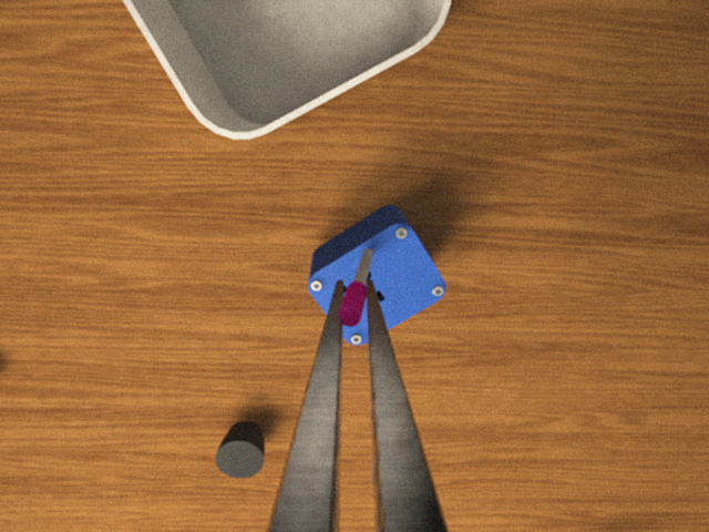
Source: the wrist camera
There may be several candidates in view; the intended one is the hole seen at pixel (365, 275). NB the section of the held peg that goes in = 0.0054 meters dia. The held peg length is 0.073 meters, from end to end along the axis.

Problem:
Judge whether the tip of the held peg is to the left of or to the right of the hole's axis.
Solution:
Right
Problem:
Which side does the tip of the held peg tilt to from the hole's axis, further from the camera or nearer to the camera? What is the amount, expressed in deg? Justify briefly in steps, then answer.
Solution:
Tip at [368, 253]
50 mm back along its center line: [356, 291]
If it were straight, that would be at [376, 294]
The difference has a component of 5.8 px nearer to the camera
At about 2.33 px/mm, that's 5.8 / 2.33 = 2.5 mm
Its back end leans asin(2.5 / 50) = 3° that way, so its tip points further from the camera
So: Further, 3 deg
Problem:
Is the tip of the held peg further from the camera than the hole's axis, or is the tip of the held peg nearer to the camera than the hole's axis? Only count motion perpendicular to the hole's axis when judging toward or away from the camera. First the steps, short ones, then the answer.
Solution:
Tip at [368, 253], hole at [365, 275]
Gap along the axis ≈ 0.5 mm
Pushed straight in, it lands at [367, 252]
Its miss has a component of 21.5 px nearer to the camera
Scale that way ≈ 1.86 px/mm
Offset = 21.5 / 1.86 = 11.6 mm
So: Nearer
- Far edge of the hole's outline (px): [366, 280]
